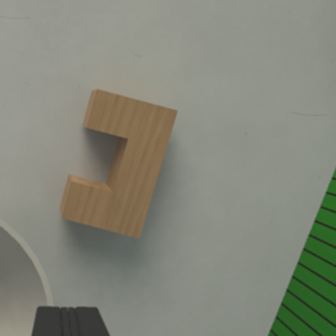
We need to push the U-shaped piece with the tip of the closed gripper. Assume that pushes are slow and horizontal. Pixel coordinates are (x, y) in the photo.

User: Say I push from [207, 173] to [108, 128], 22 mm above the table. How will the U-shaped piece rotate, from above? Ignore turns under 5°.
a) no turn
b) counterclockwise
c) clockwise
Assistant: b
